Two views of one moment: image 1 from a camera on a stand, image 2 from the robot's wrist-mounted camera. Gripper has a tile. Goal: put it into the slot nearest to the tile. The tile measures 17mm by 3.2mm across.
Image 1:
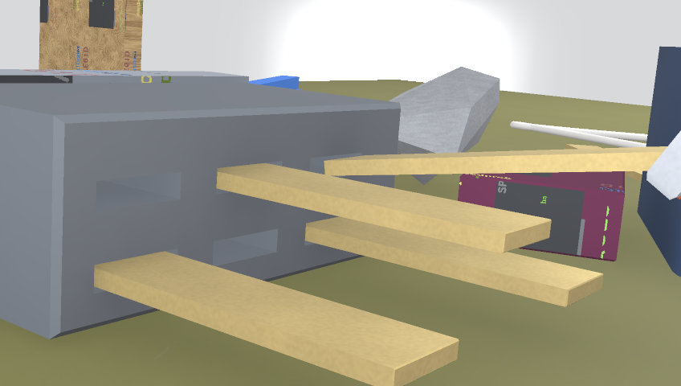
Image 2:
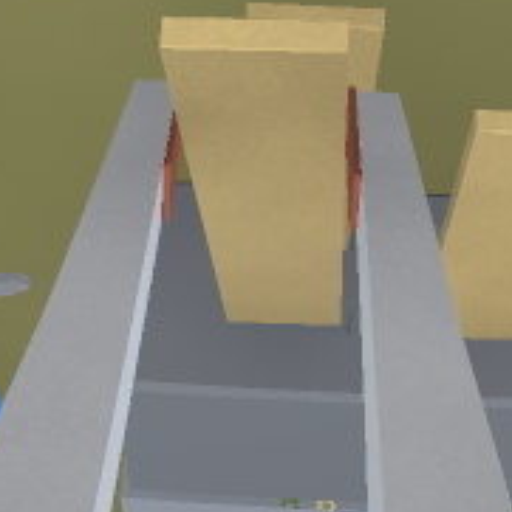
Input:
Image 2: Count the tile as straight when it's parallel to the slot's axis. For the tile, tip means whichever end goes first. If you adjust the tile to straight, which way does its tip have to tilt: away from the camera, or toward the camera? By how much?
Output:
Toward the camera, 10 degrees
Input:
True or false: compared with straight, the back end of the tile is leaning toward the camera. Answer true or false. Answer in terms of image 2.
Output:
true
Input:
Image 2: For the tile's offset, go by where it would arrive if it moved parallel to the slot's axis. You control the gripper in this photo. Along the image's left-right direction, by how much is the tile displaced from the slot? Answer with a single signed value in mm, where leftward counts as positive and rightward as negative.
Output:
+0.8 mm
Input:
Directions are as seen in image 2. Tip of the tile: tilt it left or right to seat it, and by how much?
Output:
Left by 3°
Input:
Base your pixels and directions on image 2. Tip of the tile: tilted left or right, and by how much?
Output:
Right by 3°
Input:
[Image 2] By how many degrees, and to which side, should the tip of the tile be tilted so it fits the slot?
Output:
3° to the left
